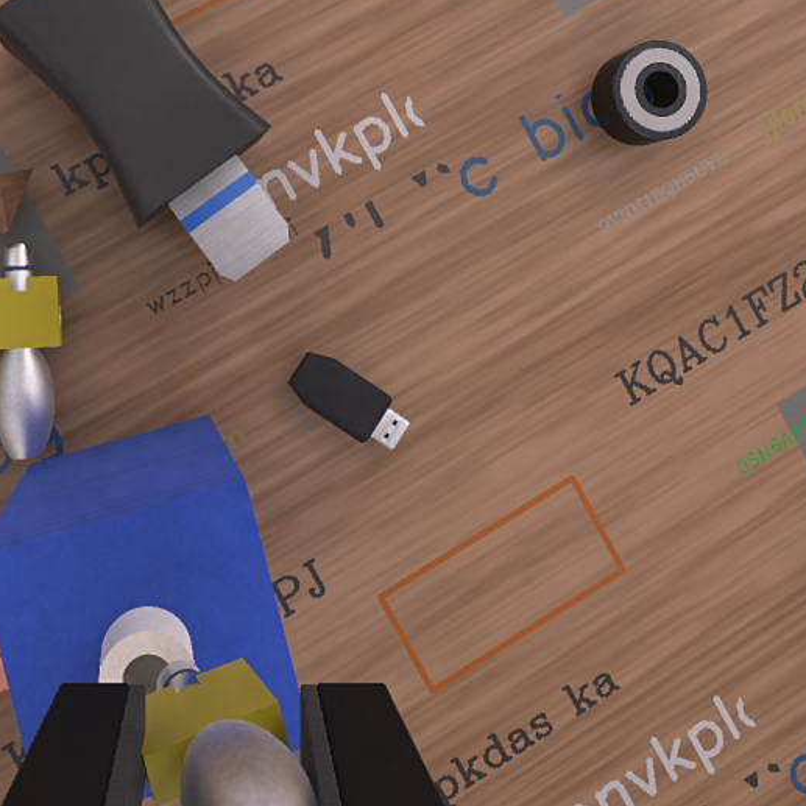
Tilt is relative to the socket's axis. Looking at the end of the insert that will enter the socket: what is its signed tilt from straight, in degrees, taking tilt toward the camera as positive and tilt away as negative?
-3°

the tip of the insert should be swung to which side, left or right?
right

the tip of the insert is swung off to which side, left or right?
left

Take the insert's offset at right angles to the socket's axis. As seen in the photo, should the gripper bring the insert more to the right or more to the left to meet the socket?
It should bring it more to the left.

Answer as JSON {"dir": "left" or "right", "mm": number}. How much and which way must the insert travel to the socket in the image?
{"dir": "left", "mm": 4.4}
